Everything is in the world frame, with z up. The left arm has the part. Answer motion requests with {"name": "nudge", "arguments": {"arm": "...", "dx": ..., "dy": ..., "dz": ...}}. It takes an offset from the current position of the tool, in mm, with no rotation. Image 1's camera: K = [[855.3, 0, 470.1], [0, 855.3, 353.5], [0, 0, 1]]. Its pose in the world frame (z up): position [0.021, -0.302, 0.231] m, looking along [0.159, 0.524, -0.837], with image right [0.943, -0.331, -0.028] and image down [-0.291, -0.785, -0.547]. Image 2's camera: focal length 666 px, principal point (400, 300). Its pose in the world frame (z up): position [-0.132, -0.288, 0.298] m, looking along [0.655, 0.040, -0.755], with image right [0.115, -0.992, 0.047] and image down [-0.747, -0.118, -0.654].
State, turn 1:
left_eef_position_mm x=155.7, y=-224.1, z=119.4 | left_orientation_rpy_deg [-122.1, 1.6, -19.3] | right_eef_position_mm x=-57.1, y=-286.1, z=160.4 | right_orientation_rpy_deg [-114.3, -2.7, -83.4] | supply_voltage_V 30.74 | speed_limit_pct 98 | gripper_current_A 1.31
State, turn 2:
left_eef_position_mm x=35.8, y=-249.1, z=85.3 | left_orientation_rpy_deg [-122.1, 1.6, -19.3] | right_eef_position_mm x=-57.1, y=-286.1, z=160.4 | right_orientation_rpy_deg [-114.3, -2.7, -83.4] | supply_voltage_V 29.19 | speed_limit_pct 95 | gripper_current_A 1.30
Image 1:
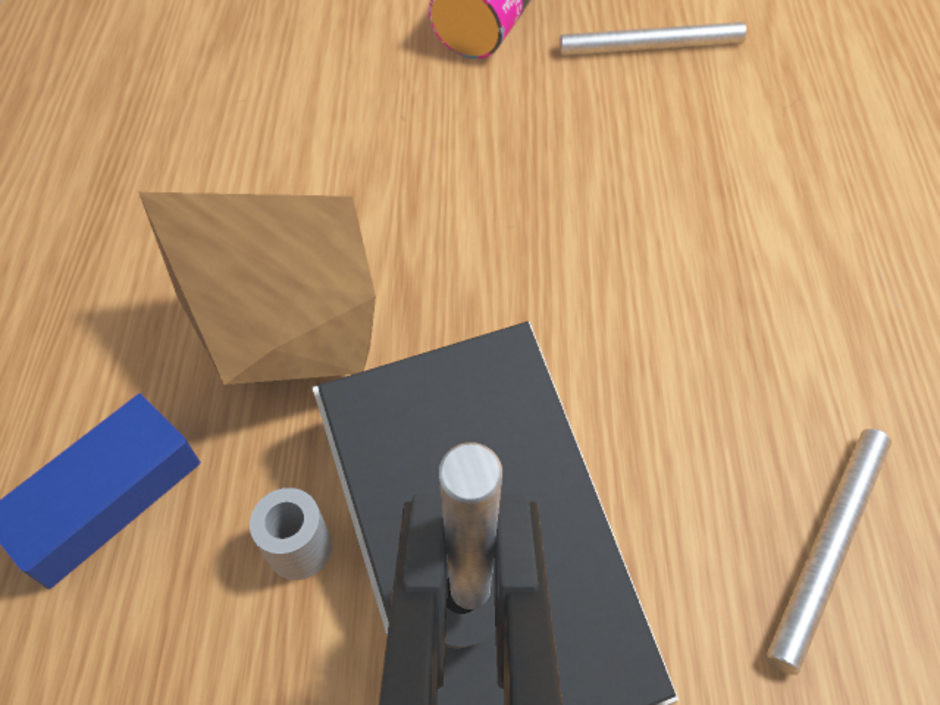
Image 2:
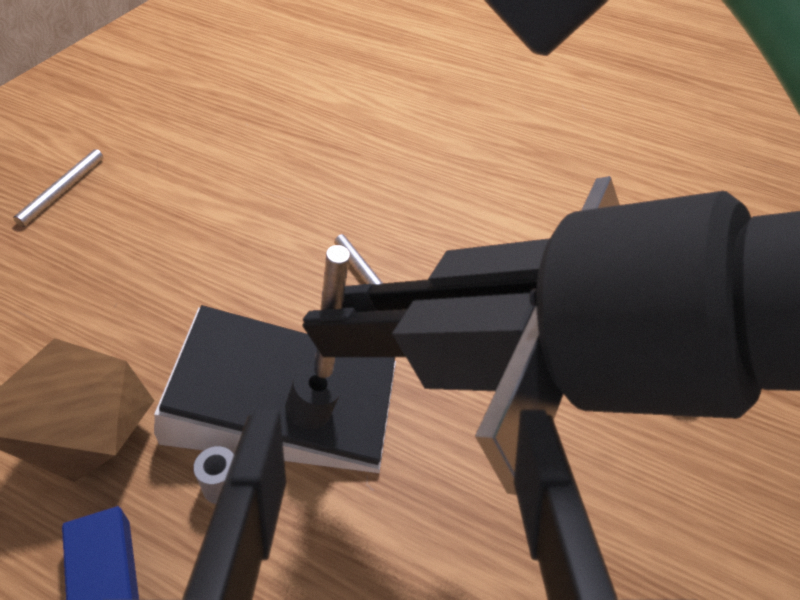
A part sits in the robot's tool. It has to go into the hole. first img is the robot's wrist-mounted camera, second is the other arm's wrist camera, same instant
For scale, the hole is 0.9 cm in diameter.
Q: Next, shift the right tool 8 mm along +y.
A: {"name": "nudge", "arguments": {"arm": "right", "dx": 0.0, "dy": 8.0, "dz": 0.0}}

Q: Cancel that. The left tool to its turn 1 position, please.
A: {"name": "nudge", "arguments": {"arm": "left", "dx": 119.9, "dy": 25.0, "dz": 34.1}}
